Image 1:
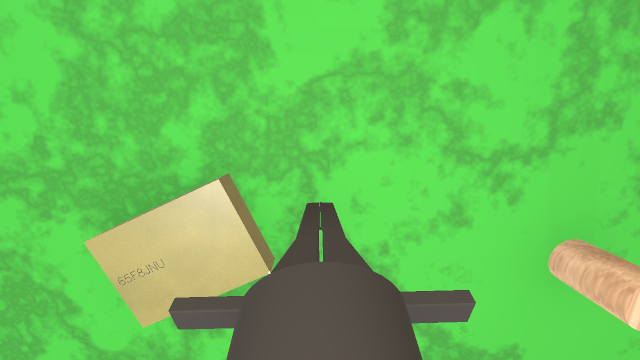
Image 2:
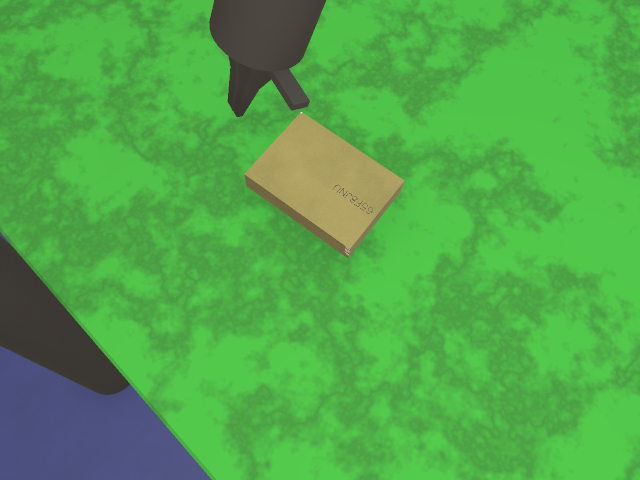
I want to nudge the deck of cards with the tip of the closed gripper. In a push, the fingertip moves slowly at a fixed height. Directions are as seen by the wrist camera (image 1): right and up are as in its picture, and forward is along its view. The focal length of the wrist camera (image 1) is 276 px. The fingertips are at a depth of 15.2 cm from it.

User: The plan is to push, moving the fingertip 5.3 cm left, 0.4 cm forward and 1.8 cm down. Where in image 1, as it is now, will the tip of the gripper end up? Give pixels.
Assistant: [225, 236]

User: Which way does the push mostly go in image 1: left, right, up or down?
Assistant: left

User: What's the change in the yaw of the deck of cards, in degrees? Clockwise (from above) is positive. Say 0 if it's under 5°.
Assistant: 0
